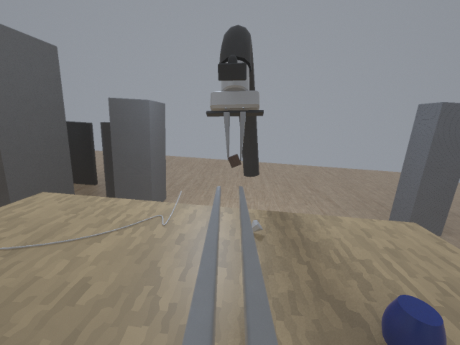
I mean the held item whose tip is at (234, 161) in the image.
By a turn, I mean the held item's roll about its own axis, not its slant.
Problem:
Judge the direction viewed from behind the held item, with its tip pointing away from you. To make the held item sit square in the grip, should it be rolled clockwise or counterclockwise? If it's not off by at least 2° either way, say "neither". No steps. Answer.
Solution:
counterclockwise
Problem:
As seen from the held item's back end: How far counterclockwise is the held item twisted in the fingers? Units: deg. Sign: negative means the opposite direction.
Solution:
-21
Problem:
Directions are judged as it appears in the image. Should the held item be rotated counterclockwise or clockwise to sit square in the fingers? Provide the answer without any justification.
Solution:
clockwise
